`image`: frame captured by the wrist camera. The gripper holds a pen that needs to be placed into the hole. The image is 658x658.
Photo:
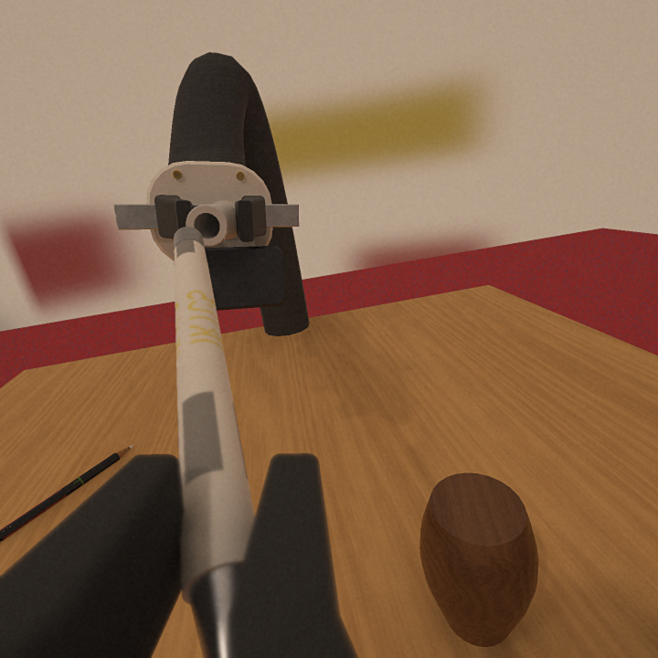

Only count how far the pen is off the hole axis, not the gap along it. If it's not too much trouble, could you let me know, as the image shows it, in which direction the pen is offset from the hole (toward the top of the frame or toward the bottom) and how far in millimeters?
Toward the bottom of the frame, 2.2 mm
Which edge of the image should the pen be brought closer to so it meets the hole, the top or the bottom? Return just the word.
top
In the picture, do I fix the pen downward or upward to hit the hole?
Fix it upward in the picture.
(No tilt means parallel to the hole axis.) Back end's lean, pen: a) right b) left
a
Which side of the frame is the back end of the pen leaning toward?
Right
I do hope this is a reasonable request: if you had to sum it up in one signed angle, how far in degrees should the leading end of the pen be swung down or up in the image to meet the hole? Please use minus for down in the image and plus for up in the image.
-16°
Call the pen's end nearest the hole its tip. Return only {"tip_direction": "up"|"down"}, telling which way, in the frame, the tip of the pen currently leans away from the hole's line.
{"tip_direction": "up"}
